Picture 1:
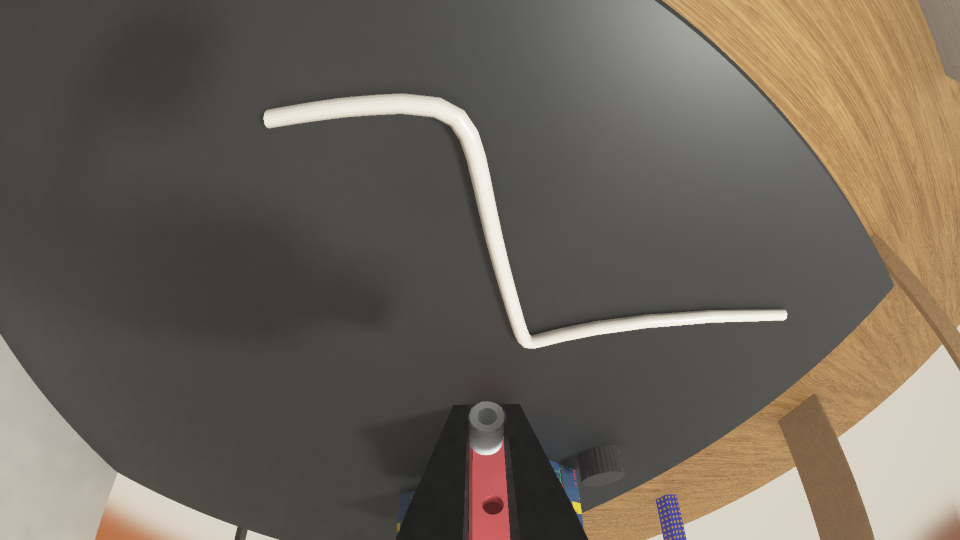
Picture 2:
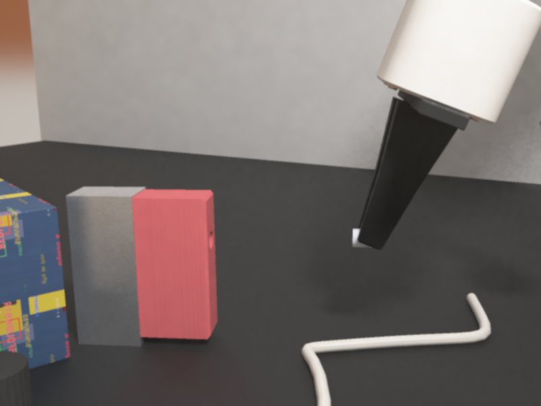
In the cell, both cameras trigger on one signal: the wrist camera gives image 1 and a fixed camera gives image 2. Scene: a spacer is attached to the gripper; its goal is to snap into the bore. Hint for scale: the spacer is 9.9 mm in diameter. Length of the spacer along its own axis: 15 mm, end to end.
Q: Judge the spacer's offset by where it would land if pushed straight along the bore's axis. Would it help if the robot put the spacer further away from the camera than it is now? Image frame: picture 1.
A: Yes

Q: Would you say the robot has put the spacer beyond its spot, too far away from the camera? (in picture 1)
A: No

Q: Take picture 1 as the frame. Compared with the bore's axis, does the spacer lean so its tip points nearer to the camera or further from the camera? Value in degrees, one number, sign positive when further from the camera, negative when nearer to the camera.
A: -1

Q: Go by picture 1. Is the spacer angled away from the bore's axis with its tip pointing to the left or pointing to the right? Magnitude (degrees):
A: 1° left

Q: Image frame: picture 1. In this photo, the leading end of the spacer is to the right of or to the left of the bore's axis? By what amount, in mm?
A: 3.8 mm left

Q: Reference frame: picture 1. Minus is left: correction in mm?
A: 3.8 mm
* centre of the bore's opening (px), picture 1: (493, 504)
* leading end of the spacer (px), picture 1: (485, 440)
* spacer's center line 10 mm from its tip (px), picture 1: (486, 424)
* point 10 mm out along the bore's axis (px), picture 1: (493, 499)
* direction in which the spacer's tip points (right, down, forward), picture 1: [0.00, 0.77, 0.63]
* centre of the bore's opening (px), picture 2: (211, 239)
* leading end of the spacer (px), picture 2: (352, 237)
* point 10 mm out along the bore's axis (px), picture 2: (228, 240)
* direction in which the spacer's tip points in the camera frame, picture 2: [-0.99, -0.02, 0.12]
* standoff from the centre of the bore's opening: 78.3 mm
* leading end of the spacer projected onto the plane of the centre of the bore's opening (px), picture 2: (212, 235)
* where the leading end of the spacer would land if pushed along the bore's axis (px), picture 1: (484, 508)
